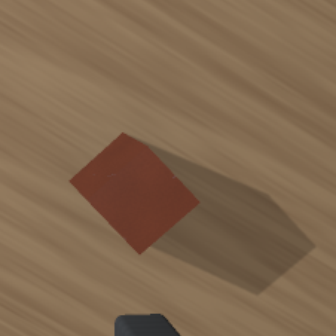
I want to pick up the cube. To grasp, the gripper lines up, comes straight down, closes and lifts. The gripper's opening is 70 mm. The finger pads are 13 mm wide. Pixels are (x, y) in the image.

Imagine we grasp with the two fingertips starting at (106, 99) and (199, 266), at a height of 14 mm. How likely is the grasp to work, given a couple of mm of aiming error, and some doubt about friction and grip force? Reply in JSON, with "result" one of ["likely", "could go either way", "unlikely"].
{"result": "likely"}
